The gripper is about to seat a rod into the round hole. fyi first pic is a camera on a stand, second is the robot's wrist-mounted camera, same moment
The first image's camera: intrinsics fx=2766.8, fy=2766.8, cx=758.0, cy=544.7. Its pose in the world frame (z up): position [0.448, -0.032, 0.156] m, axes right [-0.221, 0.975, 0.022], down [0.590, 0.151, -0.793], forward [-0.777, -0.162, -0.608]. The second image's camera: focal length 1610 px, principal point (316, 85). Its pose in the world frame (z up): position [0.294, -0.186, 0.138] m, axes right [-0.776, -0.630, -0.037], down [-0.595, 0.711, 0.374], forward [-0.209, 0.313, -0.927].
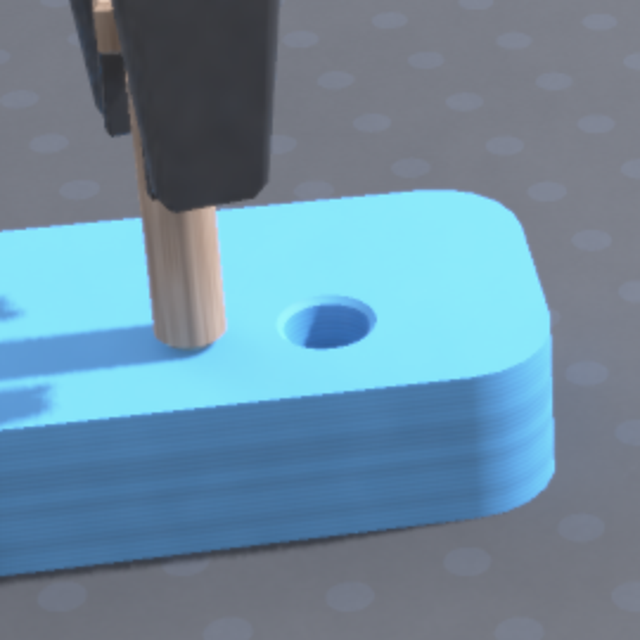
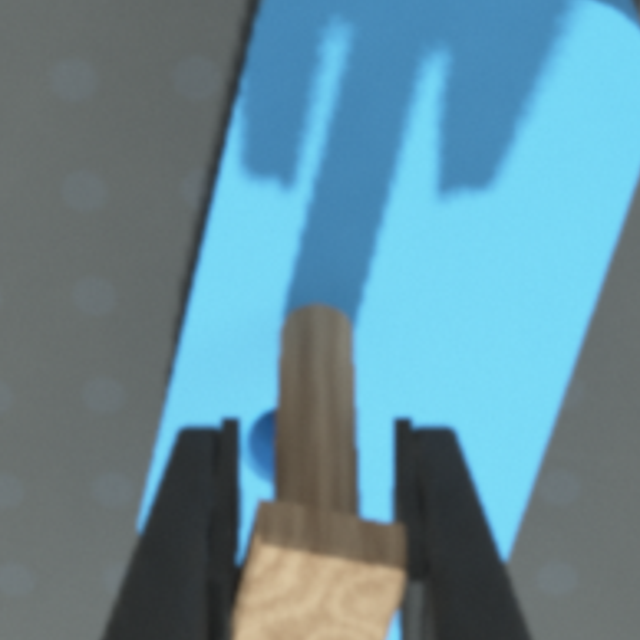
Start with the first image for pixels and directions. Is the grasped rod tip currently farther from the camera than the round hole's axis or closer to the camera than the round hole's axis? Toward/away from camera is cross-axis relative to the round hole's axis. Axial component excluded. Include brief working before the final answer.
The first image: leading end at (190, 336), round hole at (326, 321)
The second image: leading end at (316, 331), round hole at (290, 445)
Let g be the gap along the axis, d the offset away from the first image's camera, and s the offset to the right in the first image
s ≈ -12.4 mm
In the first image it looks -0.4 mm out along the axis: 0.84 g + 0.54 d + 0.02 s = -0.4
In the second image it looks 1.3 mm across the axis (right is positive): 0.98 d - 0.18 s = 1.3
Solving: g = 0.4 mm, d = -1.0 mm
So: Closer
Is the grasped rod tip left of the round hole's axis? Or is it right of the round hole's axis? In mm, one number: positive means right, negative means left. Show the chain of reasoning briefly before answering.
Leading end at (190, 336), round hole at (326, 321)
Gap along the axis ≈ 0.3 mm
Pushed straight in, it lands at (191, 339)
Its miss has a component of 136.3 px left
Scale that way ≈ 11.04 px/mm
Offset = 136.3 / 11.04 = 12.3 mm
So: -12.3
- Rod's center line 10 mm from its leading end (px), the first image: (181, 239)
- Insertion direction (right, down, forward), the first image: [-0.02, 0.79, 0.61]
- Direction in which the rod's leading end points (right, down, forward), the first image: [-0.03, 0.82, 0.57]
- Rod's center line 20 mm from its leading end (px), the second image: (316, 473)
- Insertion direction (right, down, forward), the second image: [0.04, -0.37, 0.93]
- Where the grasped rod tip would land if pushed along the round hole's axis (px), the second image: (316, 329)
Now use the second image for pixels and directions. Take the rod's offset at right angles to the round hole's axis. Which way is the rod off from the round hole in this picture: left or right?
right
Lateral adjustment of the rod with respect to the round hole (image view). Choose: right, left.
Left
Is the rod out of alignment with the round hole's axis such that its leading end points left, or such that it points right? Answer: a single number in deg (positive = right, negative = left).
-2
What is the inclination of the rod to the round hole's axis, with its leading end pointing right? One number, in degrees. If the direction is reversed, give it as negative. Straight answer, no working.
-2
